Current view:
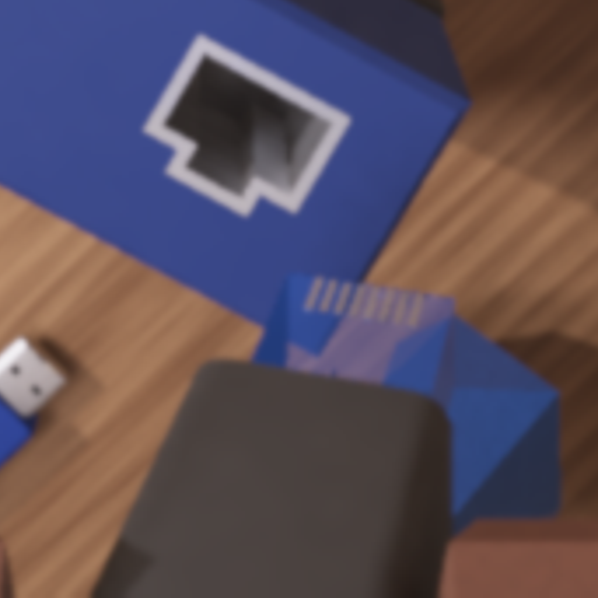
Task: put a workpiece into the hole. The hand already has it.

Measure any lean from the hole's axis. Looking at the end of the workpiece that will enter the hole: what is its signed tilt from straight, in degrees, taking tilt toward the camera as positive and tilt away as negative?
3.4°

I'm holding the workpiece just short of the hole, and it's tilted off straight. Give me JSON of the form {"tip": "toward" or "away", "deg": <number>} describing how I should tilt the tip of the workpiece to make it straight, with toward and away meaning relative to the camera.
{"tip": "away", "deg": 3.4}

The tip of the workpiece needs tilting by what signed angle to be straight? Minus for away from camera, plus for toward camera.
-3.4°

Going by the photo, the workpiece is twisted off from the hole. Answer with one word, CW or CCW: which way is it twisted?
CCW

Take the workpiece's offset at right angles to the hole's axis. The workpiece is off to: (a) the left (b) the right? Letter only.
b

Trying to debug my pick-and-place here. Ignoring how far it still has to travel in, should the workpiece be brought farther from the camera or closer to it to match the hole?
Closer

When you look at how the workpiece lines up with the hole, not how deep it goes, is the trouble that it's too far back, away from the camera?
Yes

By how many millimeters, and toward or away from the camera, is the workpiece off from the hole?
6 mm away from the camera.

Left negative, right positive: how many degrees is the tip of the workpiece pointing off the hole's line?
16.7°
